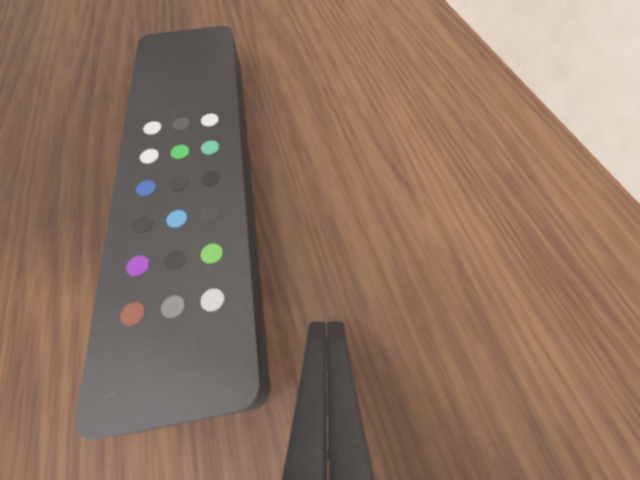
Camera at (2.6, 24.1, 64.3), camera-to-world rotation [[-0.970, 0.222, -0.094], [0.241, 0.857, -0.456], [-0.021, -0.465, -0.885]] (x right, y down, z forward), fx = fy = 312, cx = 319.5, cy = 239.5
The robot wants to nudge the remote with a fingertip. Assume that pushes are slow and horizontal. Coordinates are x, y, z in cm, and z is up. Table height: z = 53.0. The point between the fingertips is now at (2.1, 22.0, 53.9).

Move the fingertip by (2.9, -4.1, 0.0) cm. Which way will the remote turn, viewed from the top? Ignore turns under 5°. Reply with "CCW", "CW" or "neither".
CW
